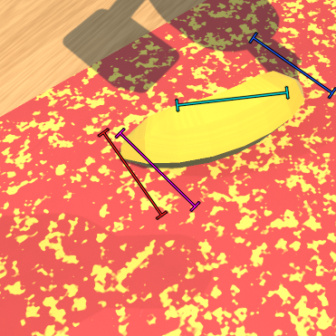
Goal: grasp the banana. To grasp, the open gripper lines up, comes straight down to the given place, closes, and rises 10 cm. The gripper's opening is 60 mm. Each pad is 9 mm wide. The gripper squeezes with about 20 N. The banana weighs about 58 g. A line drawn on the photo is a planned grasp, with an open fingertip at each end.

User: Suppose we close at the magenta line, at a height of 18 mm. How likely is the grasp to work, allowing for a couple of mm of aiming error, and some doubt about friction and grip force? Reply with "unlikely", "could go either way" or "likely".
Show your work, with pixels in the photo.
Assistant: Open fingertips: [120, 133] and [195, 206]
Way in: clear.
The fingers overlap it by 4 mm from their tips.
They meet a corner or a slope.
That's too steep for friction to hold.
Answer: unlikely
